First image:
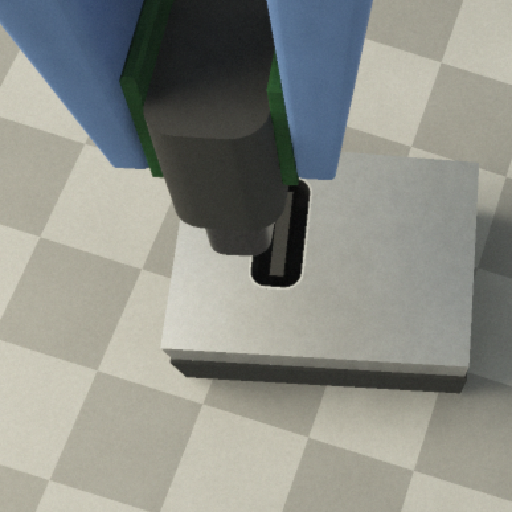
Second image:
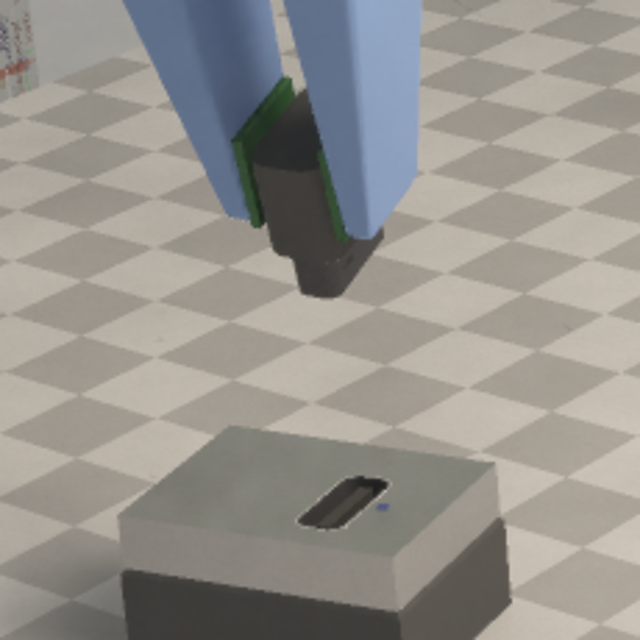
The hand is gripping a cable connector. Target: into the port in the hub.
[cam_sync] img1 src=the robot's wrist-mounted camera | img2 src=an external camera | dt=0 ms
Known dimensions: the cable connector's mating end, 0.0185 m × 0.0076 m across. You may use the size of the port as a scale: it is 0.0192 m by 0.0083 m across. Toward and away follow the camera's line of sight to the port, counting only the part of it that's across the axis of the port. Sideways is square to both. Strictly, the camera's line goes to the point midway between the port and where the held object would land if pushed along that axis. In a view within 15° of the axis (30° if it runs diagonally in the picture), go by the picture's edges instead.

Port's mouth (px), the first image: [280, 231]
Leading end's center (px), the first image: [249, 195]
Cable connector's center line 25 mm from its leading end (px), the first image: [219, 62]
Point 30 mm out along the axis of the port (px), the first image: [260, 165]
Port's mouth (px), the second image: [343, 502]
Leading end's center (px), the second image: [342, 263]
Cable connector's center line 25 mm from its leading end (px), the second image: [313, 131]
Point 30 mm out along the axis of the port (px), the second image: [326, 327]
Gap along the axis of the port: 37.9 mm
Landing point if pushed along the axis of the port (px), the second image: [363, 483]
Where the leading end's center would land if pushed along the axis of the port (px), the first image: [278, 272]

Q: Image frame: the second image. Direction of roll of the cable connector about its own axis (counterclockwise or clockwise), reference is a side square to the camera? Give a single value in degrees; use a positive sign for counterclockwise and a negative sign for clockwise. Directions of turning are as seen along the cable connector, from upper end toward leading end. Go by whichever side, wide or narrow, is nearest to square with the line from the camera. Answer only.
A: -34

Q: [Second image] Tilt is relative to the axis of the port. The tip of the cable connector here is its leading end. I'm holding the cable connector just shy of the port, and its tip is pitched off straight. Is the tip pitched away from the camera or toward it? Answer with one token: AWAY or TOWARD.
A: AWAY

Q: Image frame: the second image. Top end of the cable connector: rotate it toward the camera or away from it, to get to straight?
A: Away

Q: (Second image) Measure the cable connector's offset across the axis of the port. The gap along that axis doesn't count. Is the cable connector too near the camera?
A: No

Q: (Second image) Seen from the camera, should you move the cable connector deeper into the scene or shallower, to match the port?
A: Shallower

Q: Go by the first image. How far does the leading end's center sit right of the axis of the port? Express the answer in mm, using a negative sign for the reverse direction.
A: -2.6
